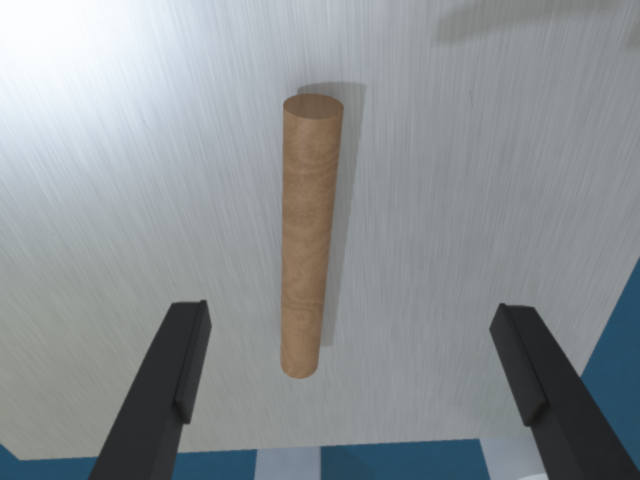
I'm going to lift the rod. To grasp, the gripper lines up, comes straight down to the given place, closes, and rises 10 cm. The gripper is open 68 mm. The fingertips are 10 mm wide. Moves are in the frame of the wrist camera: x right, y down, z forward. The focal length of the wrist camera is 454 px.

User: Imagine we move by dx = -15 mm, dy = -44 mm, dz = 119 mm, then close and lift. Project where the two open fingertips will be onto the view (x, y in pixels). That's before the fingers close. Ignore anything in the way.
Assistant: [237, 185] and [373, 187]

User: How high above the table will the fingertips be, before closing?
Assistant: 7 mm

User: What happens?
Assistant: It's held firmly, and lifts cleanly.

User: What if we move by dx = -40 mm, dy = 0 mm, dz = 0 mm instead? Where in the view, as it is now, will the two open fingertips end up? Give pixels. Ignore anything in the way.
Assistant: [40, 312] and [325, 315]
